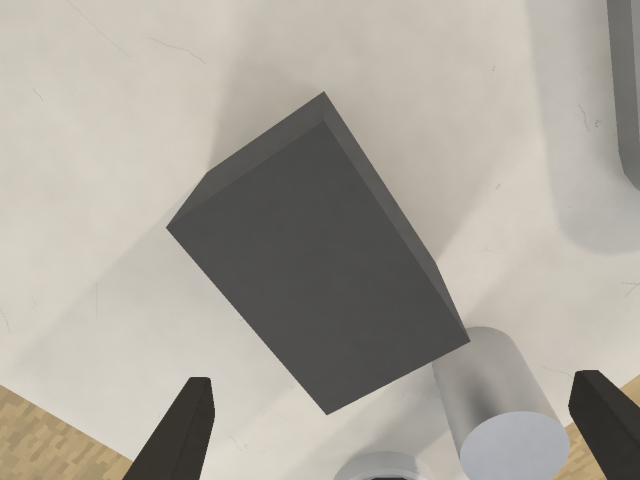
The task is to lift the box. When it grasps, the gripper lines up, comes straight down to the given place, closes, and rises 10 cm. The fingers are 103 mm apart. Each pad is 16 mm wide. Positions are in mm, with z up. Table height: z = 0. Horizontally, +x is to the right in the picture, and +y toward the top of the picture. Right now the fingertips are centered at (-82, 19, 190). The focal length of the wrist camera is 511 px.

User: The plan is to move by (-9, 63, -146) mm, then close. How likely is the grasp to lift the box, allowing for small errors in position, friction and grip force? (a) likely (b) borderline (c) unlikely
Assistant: c

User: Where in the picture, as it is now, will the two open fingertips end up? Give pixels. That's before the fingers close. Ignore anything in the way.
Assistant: (242, 97) and (448, 91)
